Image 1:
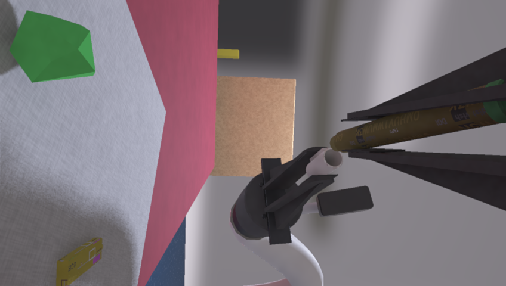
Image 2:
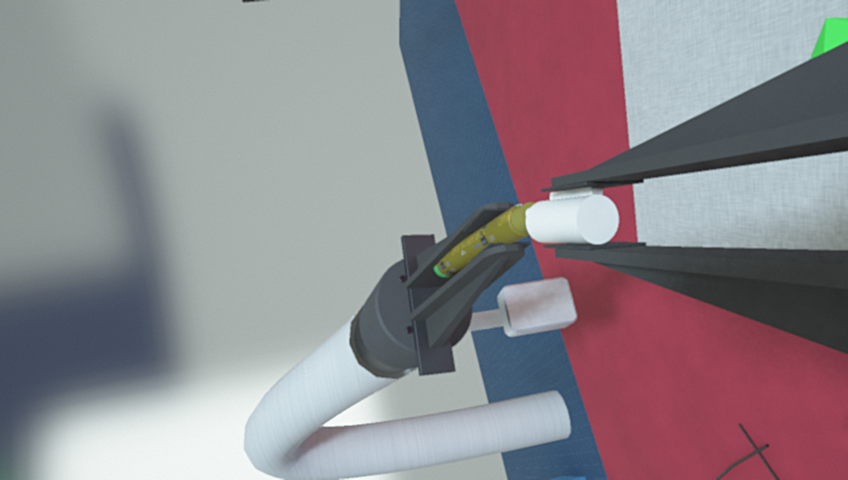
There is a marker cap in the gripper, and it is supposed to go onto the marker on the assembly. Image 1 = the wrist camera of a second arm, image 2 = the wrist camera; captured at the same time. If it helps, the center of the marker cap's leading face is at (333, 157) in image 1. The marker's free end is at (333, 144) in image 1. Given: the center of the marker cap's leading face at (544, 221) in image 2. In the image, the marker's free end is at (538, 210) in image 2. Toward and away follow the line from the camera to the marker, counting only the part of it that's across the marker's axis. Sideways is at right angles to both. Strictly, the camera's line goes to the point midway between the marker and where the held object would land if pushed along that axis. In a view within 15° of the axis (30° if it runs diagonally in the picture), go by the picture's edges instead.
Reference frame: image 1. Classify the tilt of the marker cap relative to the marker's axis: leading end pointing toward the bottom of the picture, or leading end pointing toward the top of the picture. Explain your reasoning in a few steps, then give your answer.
Leading end at (333, 157)
30 mm back along its center line: (315, 170)
If it were straight, that would be at (314, 160)
The difference has a component of 9.8 px toward the bottom of the picture
At about 1.31 px/mm, that's 9.8 / 1.31 = 7.5 mm
Its rear end leans asin(7.5 / 30) = 14° that way, so its leading end points toward the top of the picture
Answer: up
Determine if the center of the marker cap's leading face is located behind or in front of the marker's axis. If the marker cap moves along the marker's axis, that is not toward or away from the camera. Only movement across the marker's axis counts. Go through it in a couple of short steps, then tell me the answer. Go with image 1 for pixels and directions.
Image 1: leading end at (333, 157), marker at (333, 144)
Image 2: leading end at (544, 221), marker at (538, 210)
Let g be the gap along the axis, d the offset away from image 1's camera, and s the offset downward in image 1
s ≈ 8.4 mm
In image 1 it looks 2.3 mm out along the axis: 0.49 g - 0.87 d + 0.04 s = 2.3
In image 2 it looks 4.5 mm across the axis (down is positive): -0.57 d + 0.82 s = 4.5
Solving: g = 11.4 mm, d = 4.2 mm
Answer: behind
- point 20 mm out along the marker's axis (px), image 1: (319, 148)
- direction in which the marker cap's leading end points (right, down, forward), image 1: [0.21, -0.37, -0.90]
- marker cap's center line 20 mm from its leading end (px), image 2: (576, 220)
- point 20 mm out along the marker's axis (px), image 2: (566, 193)
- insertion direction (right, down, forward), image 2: [-0.29, 0.24, 0.93]
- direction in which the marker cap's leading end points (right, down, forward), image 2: [-0.30, -0.01, 0.95]
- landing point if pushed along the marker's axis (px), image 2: (528, 230)
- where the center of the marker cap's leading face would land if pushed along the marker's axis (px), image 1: (342, 156)
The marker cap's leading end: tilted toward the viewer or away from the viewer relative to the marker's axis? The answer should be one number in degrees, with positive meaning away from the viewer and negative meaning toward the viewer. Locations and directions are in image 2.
7
